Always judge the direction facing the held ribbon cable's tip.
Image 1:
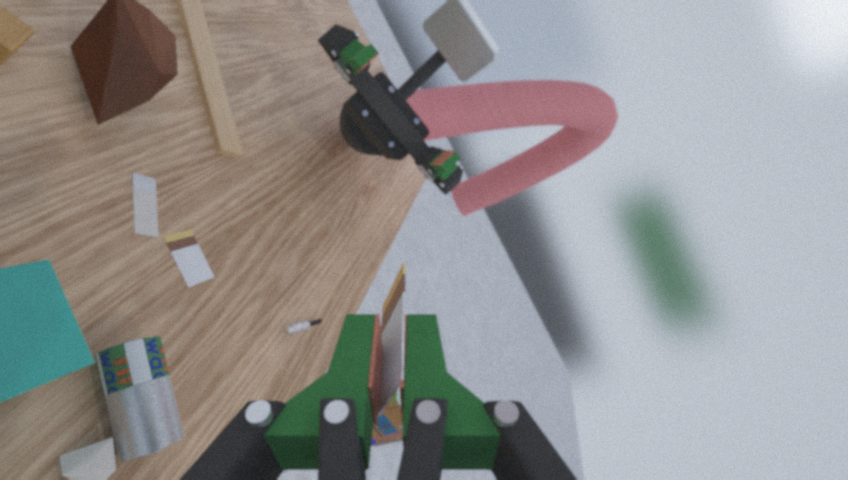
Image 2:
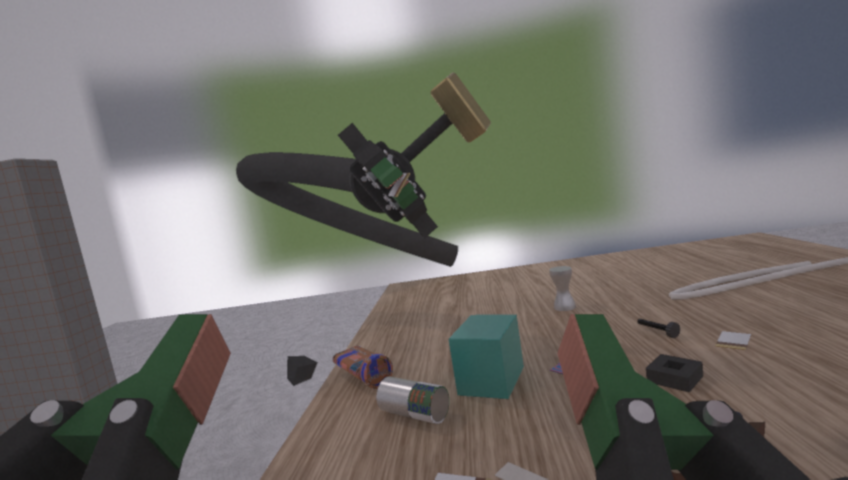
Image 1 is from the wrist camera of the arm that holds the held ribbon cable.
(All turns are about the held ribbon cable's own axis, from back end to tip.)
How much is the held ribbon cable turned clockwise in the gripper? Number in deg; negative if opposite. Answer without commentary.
-20
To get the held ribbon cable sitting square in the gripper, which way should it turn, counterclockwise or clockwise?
clockwise
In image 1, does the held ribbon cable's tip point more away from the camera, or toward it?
away
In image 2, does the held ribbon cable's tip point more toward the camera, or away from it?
toward
